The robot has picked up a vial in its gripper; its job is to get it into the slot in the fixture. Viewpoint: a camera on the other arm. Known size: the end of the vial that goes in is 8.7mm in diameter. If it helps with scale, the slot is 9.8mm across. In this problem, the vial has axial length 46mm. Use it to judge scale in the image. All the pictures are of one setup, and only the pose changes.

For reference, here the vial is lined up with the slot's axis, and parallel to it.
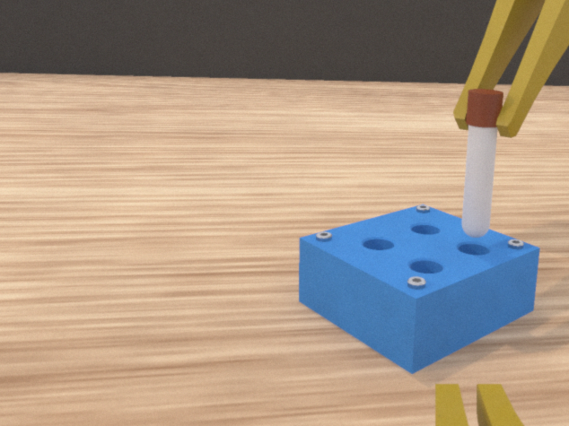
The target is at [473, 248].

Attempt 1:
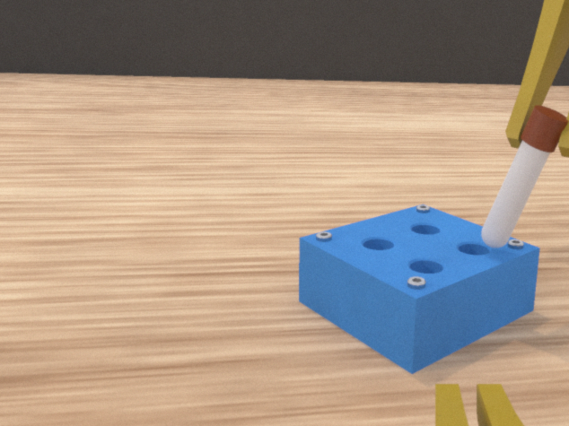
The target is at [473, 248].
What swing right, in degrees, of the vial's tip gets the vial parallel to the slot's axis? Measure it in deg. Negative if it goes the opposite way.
18
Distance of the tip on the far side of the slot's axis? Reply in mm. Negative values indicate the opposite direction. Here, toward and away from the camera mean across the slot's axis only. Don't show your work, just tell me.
-2.0
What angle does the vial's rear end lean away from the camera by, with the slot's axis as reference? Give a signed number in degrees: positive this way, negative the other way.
-6
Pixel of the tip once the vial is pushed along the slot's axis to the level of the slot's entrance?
[489, 252]

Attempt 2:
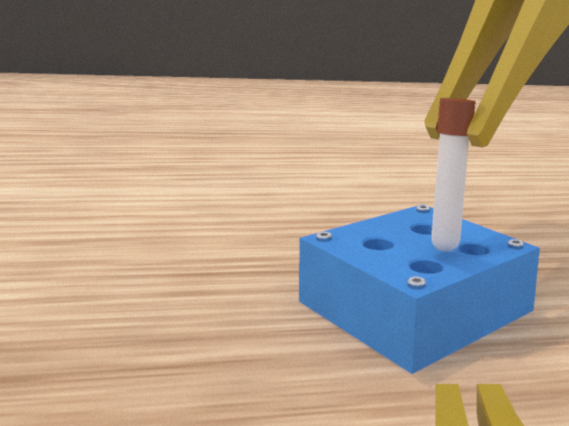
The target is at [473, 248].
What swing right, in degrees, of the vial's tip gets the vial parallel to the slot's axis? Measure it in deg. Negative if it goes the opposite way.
1
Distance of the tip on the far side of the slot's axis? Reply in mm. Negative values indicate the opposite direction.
-8.5
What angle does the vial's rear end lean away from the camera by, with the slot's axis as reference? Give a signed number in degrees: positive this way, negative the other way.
5
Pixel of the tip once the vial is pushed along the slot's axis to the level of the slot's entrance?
[444, 256]
